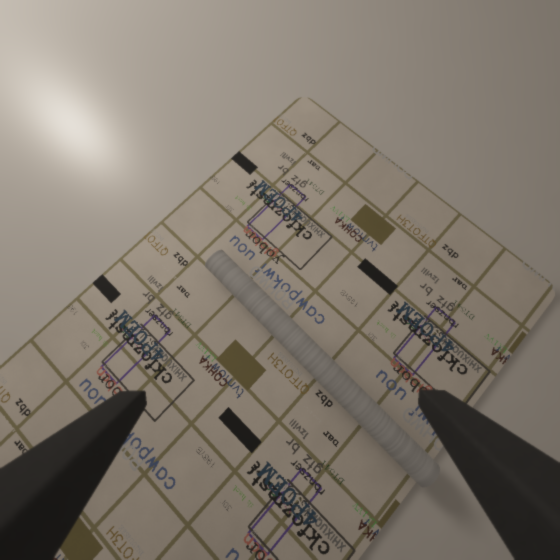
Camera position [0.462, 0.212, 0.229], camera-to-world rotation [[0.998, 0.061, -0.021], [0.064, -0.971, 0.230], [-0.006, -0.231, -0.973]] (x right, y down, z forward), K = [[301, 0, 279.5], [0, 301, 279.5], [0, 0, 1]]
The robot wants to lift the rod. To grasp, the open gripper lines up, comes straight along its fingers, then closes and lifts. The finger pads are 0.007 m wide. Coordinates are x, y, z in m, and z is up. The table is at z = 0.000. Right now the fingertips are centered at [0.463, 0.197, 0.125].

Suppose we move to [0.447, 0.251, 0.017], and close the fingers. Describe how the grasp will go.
It slips out as the fingers close.

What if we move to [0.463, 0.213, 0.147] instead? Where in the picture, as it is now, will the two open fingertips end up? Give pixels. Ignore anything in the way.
[120, 347] and [452, 346]

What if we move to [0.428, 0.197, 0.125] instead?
[38, 390] and [308, 389]
